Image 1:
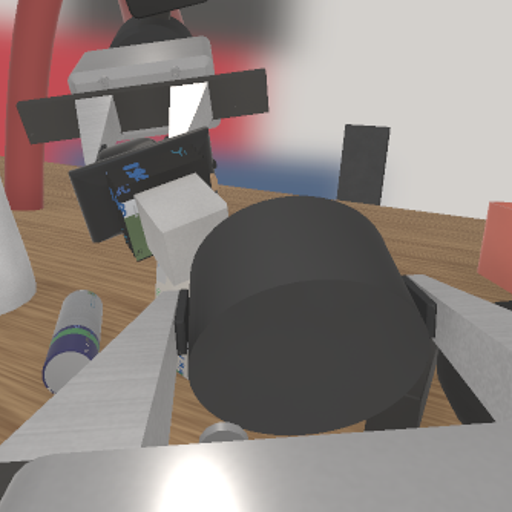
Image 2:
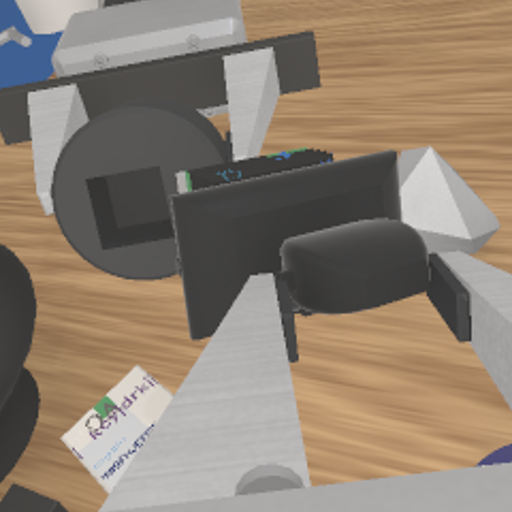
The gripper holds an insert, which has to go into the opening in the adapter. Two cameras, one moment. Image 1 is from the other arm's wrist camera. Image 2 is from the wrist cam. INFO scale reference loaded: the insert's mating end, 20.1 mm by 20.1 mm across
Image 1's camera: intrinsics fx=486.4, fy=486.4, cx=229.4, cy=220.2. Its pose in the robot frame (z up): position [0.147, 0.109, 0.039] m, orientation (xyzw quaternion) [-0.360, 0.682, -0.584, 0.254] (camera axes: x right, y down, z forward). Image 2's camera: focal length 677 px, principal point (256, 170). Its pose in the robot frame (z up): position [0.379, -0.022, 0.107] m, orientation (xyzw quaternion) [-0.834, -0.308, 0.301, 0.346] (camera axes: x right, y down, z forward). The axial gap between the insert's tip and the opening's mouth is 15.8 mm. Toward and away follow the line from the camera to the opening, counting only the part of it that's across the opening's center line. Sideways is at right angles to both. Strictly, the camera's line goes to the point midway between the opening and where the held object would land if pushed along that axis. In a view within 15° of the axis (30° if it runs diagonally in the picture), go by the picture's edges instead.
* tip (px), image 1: (201, 247)
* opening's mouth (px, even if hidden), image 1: (300, 281)
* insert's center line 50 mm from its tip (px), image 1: (141, 173)
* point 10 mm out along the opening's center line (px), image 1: (294, 256)
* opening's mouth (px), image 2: (130, 208)
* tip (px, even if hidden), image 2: (218, 204)
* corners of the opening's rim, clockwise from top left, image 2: (85, 179), (159, 165), (174, 237), (102, 250)
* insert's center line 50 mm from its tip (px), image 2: (321, 249)
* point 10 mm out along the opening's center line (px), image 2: (123, 218)
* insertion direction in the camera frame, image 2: [-0.01, -0.20, 0.98]
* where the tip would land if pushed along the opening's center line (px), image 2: (220, 190)
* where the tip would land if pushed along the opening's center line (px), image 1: (201, 286)
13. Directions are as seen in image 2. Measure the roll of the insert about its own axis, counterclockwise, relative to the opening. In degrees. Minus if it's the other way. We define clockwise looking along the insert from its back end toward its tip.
-4.0
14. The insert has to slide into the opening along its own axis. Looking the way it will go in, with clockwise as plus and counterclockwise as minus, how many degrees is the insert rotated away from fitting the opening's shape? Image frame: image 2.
+4.0°
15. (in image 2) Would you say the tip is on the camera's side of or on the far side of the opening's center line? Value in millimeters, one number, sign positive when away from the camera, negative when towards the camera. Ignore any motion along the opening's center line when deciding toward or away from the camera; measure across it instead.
-15
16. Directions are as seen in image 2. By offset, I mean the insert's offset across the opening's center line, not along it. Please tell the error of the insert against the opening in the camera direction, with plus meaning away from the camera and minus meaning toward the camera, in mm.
-15 mm
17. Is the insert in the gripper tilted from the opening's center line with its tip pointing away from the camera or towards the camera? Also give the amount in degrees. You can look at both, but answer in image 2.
away, 14.3°
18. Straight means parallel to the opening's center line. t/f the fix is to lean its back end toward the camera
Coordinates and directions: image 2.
false
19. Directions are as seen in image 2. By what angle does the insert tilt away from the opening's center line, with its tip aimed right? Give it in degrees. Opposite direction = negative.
-21.1
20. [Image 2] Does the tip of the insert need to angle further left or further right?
Further right
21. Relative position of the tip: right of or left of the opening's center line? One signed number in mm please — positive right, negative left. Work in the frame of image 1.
-25
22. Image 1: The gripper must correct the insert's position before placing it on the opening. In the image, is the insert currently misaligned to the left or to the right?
To the left
